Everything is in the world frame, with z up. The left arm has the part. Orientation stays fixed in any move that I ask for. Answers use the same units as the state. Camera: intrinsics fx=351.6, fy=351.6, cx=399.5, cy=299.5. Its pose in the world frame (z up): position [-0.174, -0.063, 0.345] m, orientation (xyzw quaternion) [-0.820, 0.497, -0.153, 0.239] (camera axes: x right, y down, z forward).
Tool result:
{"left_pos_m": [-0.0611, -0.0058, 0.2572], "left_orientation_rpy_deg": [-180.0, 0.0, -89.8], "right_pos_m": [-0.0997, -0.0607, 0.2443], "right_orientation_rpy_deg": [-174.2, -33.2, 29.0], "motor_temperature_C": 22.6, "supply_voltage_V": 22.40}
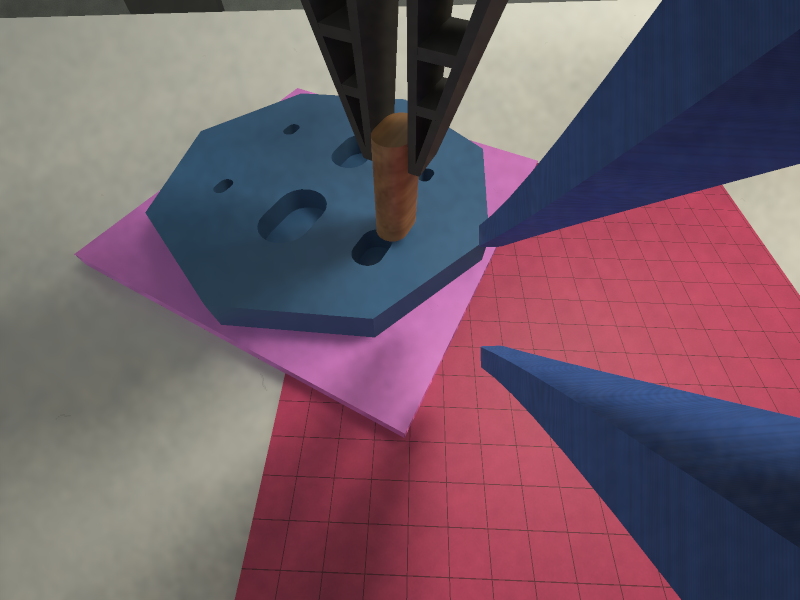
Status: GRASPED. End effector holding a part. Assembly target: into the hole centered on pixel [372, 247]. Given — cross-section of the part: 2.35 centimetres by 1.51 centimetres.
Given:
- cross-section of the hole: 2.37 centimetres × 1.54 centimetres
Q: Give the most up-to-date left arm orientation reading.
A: [-180.0, 0.0, -89.8]

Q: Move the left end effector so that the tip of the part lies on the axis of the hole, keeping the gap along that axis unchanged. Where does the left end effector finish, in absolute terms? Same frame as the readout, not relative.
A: [-0.0765, -0.0009, 0.2572]
